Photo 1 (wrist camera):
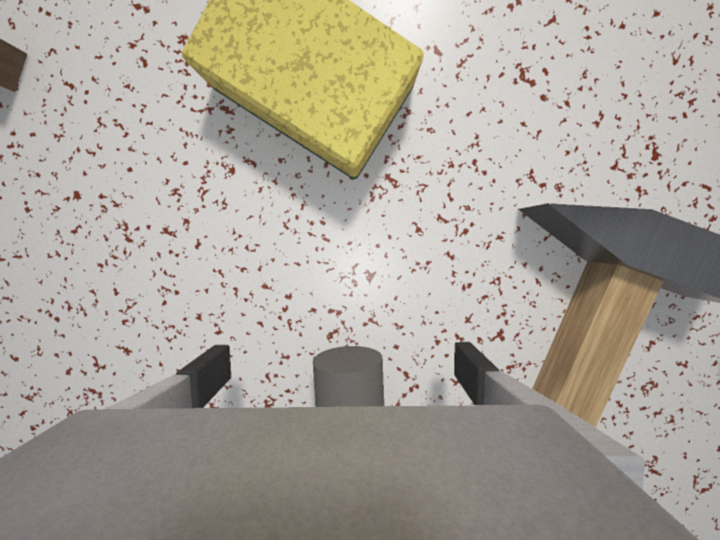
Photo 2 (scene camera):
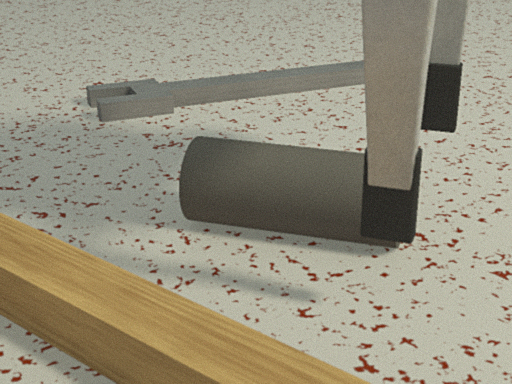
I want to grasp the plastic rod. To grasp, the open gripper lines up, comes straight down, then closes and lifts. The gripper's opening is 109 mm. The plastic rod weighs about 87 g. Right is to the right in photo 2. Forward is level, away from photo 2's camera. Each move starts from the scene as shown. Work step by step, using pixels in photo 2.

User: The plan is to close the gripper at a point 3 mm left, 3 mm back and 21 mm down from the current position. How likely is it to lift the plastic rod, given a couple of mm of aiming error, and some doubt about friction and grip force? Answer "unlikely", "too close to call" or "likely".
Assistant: Open fingertips: (380, 289) and (427, 176)
Their height above the table: 10 mm
Way in: clear.
The fingers overlap it by 27 mm from their tips.
Width at the pads: 36 mm
Once gripped, the pads press on it head-on.
Weight: about 87 g
Center of mass: (295, 190), 44 mm horizontally from the middle of where it's gripped
The pads can hold that.
Answer: likely

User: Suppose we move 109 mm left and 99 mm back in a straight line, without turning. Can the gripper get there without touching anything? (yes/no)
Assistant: Path of the gripper's tip: (415, 173) to (96, 304)
Height above the table: 31 mm to 31 mm
After 51 mm, a finger hits the plastic rod at (380, 158).
Answer: no

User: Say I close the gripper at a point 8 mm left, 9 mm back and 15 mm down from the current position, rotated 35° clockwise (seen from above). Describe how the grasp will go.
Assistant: Open fingertips: (287, 254) and (487, 185)
Their height above the table: 17 mm
Way in: clear.
The fingers overlap it by 20 mm from their tips.
They meet a corner or a slope.
That's too steep for friction to hold.
Answer: It slips out as the fingers close.

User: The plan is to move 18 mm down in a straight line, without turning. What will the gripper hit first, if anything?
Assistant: Path of the gripper's tip: (415, 173) to (412, 214)
Height above the table: 31 mm to 13 mm
Nothing is in the way.
Answer: Nothing

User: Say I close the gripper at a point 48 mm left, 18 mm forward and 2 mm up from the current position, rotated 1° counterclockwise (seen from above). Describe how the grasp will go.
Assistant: Open fingertips: (254, 203) and (325, 114)
Their height above the table: 34 mm
Way in: clear.
The fingers overlap it by 3 mm from their tips.
They meet a corner or a slope.
That's too steep for friction to hold.
Answer: It slips out as the fingers close.

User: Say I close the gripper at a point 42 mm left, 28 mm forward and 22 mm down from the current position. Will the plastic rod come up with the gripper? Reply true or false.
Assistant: Open fingertips: (265, 251) and (335, 156)
Their height above the table: 9 mm
Way in: clear.
The fingers overlap it by 28 mm from their tips.
Width at the pads: 36 mm
Once gripped, the pads press on it head-on.
Weight: about 87 g
Center of mass: (295, 190), 0 mm horizontally from the middle of where it's gripped
The pads can hold that.
Answer: true

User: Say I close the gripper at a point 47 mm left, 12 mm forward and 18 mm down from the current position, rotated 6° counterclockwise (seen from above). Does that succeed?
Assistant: Open fingertips: (265, 262) and (317, 157)
Their height above the table: 13 mm
Way in: clear.
The fingers overlap it by 24 mm from their tips.
Width at the pads: 37 mm
Once gripped, the pads press on it head-on.
Weight: about 87 g
Center of mass: (295, 190), 0 mm horizontally from the middle of where it's gripped
The pads can hold that.
Answer: Yes.

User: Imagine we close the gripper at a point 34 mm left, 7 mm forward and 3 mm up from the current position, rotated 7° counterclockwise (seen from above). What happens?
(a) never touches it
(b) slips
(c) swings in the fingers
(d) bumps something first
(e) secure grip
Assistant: Open fingertips: (306, 217) and (345, 120)
Their height above the table: 34 mm
Way in: clear.
The fingers overlap it by 3 mm from their tips.
They meet a corner or a slope.
That's too steep for friction to hold.
Answer: b
